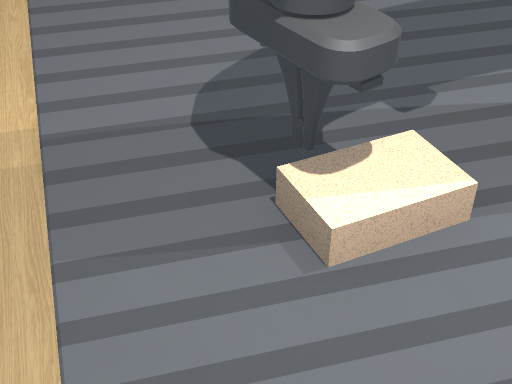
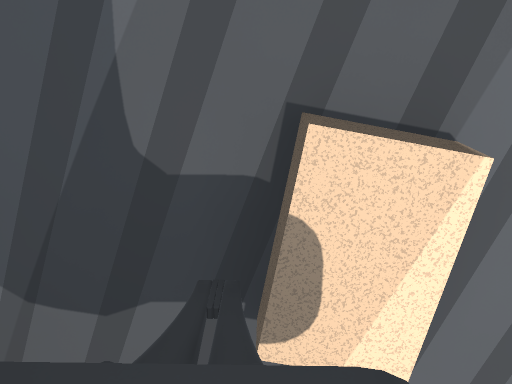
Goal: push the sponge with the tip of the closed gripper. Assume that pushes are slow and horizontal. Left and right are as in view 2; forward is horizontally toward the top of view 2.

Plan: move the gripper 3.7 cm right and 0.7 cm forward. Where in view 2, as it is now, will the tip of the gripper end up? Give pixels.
(311, 270)

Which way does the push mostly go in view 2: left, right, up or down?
right

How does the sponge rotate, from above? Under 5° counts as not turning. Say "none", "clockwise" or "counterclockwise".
none

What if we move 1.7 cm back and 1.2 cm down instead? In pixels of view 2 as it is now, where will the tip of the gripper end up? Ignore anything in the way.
(223, 303)

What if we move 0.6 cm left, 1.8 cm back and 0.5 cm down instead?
(207, 315)
